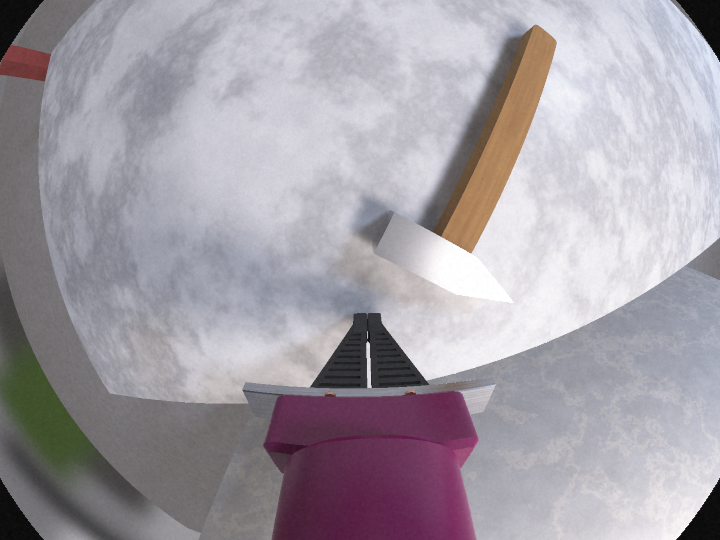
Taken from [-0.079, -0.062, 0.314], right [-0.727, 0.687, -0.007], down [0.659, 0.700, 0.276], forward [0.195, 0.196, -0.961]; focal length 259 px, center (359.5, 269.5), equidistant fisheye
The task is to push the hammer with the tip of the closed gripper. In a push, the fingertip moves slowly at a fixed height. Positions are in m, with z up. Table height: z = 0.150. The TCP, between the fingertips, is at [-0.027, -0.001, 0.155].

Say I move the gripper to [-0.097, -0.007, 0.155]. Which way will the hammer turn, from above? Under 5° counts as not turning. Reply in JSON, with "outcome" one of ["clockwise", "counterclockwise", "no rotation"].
{"outcome": "no rotation"}

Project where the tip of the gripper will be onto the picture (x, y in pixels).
[440, 244]
